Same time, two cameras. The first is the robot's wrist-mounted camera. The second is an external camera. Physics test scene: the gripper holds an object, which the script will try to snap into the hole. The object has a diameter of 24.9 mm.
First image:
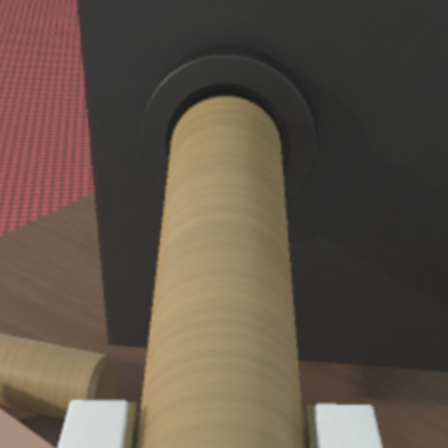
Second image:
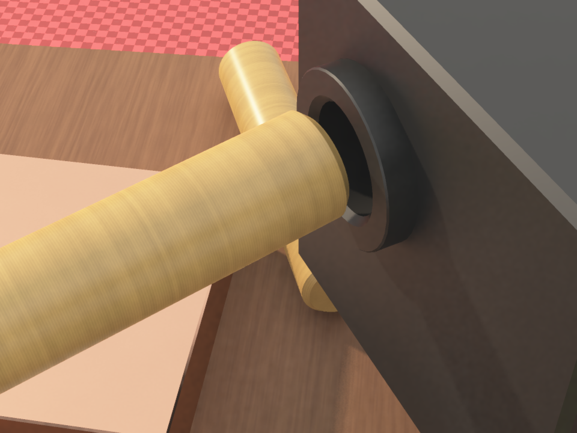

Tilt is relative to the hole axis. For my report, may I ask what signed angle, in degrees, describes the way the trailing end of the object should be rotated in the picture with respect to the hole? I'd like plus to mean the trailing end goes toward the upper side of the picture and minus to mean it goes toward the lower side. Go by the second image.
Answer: +7°
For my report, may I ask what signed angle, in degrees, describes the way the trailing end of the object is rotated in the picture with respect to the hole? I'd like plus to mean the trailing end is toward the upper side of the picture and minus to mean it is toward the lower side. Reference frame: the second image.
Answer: -7°
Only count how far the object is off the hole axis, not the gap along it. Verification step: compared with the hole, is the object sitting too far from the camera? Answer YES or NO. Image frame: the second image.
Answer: NO
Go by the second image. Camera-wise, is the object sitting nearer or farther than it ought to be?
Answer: nearer
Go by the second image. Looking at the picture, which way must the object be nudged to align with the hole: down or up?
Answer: Down
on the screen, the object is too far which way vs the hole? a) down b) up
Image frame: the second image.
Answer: b
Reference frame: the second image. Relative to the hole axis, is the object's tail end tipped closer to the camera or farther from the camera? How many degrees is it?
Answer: 1° closer
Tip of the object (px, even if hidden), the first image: [226, 146]
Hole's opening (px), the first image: [227, 147]
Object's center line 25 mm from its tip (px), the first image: [225, 202]
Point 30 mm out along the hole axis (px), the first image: [211, 205]
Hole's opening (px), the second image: [338, 161]
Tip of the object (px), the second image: [321, 160]
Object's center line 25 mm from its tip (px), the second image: [219, 211]
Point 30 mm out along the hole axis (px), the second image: [210, 205]
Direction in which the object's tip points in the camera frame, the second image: [0.84, -0.43, 0.32]
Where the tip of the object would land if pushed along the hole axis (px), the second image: [339, 154]
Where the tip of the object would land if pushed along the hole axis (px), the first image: [227, 138]
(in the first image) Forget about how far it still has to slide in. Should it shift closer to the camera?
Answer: No
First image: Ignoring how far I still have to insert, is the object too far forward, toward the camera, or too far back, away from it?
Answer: It's too far forward.
